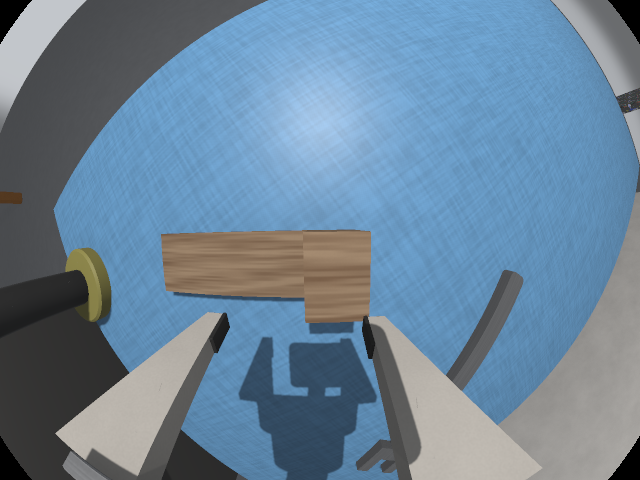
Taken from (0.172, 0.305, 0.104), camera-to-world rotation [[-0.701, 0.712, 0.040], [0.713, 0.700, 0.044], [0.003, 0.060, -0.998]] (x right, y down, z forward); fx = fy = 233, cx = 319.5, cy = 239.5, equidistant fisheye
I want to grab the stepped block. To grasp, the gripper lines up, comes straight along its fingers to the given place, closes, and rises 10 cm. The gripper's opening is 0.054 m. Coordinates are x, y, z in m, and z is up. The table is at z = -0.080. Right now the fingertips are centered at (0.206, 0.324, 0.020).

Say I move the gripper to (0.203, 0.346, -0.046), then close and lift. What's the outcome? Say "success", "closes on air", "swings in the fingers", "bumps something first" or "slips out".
success

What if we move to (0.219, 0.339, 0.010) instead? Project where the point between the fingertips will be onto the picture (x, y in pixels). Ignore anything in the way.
(301, 353)

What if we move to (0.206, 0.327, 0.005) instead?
(301, 315)
